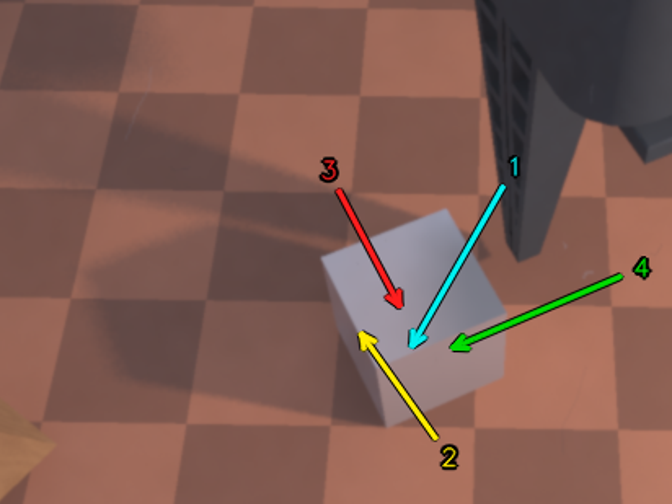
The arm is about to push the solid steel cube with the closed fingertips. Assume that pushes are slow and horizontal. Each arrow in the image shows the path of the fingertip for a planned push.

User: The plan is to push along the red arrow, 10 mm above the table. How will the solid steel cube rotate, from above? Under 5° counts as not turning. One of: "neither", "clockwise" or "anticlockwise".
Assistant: neither
